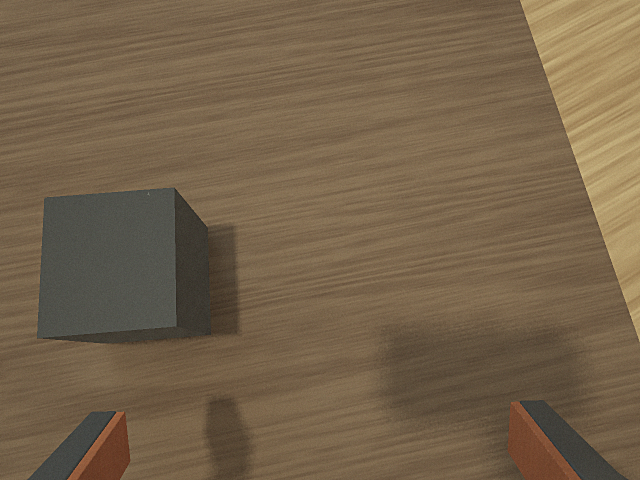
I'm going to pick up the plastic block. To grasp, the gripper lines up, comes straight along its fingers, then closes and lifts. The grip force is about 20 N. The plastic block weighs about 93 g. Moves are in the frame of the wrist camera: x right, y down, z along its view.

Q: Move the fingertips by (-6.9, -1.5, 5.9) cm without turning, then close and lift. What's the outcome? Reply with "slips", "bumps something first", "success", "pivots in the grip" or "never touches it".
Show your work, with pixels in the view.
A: Open fingertips: (10, 335) and (273, 329)
Their height above the table: 1.3 cm
Way in: clear.
The fingers overlap it by 2.3 cm from their tips.
Width at the pads: 4.2 cm
Once gripped, the pads press on it head-on.
Weight: about 93 g
Center of mass: (136, 273)
The pads can hold that.
Answer: success
